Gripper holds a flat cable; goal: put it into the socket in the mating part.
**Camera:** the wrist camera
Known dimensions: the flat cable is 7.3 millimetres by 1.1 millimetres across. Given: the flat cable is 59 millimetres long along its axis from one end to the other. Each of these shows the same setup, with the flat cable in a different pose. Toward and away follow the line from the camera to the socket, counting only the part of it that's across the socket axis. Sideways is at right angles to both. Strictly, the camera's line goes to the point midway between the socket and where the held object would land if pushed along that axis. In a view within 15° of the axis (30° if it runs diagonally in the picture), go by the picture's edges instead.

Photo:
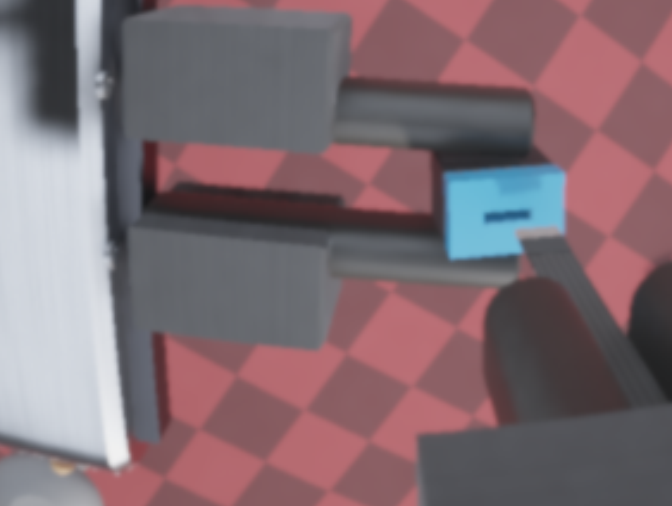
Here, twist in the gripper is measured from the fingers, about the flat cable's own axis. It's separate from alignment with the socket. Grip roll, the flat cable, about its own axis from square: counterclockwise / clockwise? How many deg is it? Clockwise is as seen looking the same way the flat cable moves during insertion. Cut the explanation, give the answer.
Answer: 0 degrees

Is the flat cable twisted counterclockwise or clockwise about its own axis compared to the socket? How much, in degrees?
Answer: 0 degrees

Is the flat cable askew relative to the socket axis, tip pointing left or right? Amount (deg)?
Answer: Right, 2 degrees

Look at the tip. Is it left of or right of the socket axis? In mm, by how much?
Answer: Right, 4.3 mm

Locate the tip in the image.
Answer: [535, 230]

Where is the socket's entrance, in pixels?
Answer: [507, 216]

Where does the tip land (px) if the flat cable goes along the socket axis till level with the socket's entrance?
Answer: [531, 224]

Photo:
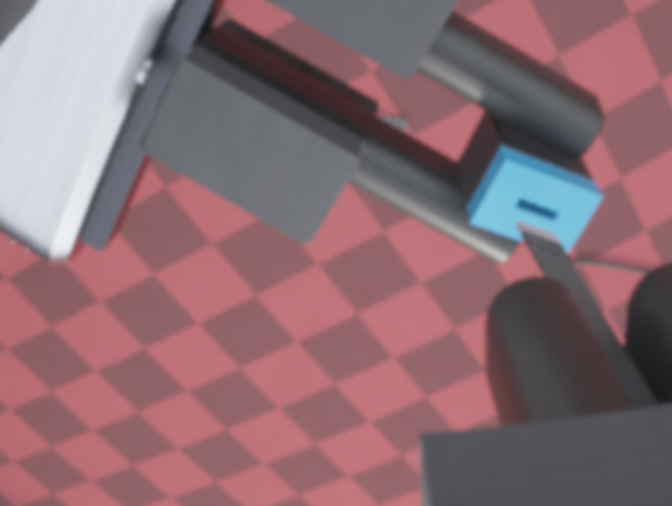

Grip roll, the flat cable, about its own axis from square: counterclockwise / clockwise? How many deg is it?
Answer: Clockwise, 25 degrees

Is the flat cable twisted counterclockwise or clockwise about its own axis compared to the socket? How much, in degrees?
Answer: 0 degrees

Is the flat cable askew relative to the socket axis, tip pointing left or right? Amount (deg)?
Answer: Left, 5 degrees

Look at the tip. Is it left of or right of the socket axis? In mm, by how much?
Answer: Left, 1.4 mm

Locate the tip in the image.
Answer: [535, 230]

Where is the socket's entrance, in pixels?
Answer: [537, 210]

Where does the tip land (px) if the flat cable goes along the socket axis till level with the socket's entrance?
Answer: [527, 206]

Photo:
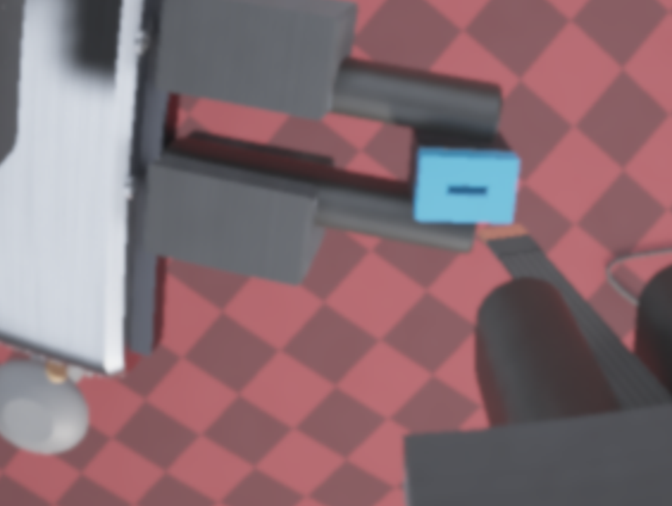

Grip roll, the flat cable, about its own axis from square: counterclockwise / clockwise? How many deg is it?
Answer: 0 degrees

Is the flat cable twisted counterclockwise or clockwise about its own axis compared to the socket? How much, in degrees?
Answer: Counterclockwise, 6 degrees

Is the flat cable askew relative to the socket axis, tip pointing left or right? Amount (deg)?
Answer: Left, 7 degrees

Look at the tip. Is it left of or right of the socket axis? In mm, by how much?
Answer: Right, 2.4 mm

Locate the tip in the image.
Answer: [499, 229]

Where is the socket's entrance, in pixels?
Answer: [467, 190]

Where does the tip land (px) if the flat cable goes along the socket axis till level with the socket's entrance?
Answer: [472, 172]

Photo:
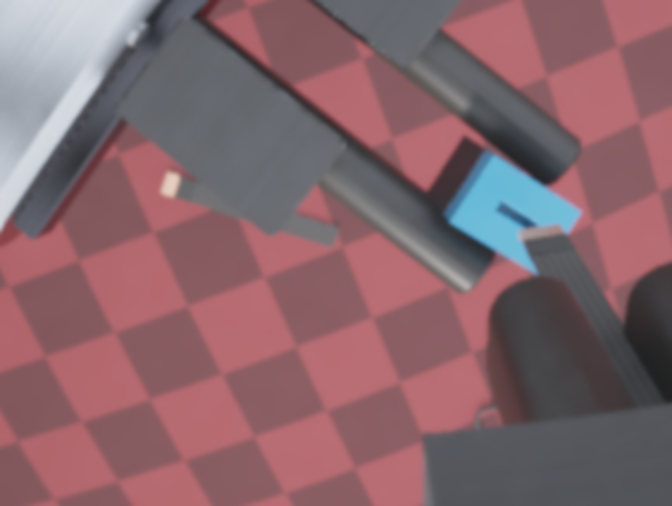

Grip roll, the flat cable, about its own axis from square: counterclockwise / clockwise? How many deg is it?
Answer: Counterclockwise, 5 degrees

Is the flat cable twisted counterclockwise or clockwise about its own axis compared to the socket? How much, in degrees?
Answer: Counterclockwise, 41 degrees

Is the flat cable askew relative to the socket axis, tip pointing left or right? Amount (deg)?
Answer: Right, 4 degrees

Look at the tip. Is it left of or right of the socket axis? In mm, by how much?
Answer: Right, 1.9 mm

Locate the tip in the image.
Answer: [538, 229]

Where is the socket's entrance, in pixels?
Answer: [517, 217]

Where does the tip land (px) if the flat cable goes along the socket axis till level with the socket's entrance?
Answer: [527, 219]
